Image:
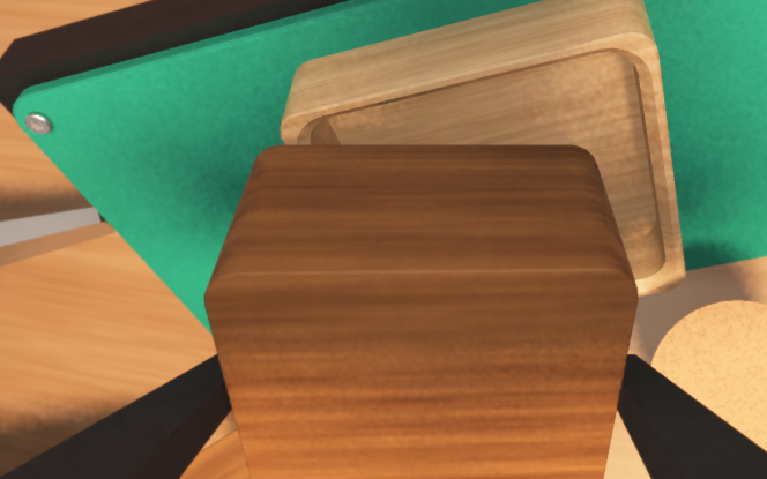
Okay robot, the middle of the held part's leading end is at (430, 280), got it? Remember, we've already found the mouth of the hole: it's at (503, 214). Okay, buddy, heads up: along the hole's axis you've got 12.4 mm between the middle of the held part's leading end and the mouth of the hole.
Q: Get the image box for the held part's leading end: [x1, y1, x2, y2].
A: [247, 143, 601, 390]

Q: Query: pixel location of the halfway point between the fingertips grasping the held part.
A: (431, 362)

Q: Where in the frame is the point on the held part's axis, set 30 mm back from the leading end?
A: (428, 401)

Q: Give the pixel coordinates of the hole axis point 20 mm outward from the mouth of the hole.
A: (506, 294)

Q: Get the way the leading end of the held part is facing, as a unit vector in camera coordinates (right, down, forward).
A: [-0.05, -0.61, 0.79]

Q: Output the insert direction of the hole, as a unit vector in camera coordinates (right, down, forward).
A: [-0.01, -0.75, 0.67]

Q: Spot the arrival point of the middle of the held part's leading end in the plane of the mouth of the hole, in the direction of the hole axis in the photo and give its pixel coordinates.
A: (432, 233)

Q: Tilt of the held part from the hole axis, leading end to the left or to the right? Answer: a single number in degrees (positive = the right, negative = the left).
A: -2

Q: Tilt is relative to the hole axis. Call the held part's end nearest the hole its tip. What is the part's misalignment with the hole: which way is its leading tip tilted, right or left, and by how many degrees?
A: Left, 2 degrees

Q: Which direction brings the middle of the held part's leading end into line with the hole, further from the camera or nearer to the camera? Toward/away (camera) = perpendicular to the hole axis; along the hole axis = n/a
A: nearer

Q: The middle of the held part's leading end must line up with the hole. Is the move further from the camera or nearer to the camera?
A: nearer

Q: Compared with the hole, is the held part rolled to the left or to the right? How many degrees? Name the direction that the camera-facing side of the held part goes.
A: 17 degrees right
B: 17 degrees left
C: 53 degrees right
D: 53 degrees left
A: A

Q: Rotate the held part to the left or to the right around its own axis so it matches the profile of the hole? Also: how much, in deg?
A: left, 17 degrees

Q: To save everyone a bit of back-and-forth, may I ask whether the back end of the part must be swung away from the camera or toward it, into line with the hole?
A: Away

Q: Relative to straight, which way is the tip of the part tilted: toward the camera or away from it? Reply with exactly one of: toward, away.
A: away

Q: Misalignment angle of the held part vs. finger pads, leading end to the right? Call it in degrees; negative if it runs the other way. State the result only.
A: -2
